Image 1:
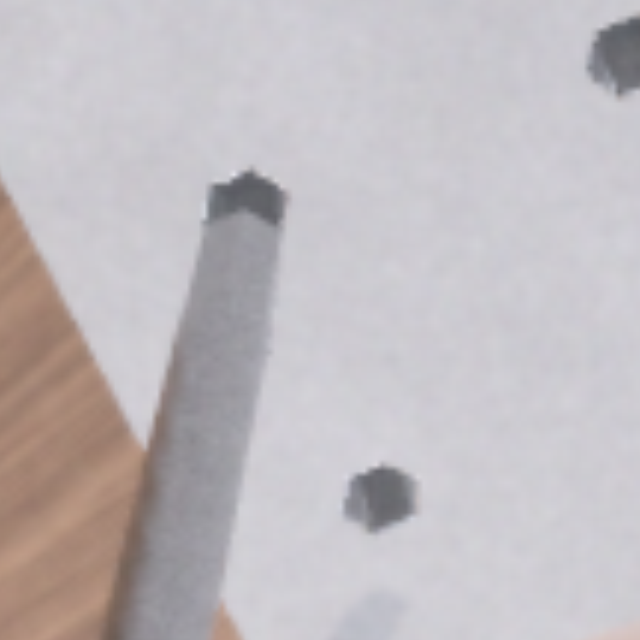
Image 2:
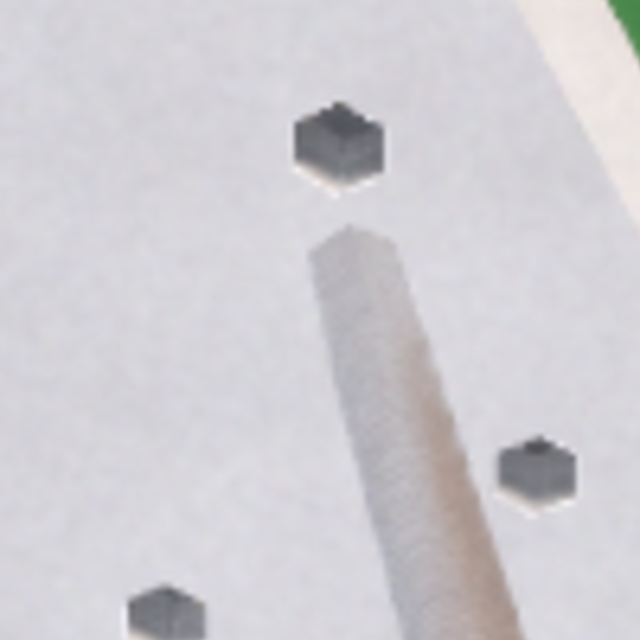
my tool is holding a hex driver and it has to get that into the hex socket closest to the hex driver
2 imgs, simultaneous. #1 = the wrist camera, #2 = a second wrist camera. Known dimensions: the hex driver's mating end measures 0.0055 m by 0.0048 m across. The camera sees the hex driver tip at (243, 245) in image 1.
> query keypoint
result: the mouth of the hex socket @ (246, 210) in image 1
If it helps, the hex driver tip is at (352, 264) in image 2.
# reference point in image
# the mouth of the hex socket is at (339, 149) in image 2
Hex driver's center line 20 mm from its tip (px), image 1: (203, 424)
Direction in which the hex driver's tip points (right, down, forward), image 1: [0.13, -0.55, 0.82]
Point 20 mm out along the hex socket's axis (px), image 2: (311, 331)
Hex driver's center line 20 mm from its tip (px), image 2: (410, 459)
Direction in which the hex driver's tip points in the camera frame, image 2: [-0.29, -0.55, 0.79]
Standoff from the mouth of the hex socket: 8.8 mm
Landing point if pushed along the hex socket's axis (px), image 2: (362, 187)
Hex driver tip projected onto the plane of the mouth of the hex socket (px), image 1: (230, 176)
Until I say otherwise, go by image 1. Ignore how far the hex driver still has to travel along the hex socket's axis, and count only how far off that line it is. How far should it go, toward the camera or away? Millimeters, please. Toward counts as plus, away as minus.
-2.7 mm
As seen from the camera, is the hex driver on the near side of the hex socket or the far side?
near
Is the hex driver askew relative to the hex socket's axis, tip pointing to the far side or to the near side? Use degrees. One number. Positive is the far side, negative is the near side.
2.7
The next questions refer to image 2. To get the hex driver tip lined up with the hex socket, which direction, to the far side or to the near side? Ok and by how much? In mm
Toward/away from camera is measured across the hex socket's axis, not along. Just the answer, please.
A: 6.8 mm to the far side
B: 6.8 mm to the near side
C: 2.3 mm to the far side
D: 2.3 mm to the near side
D
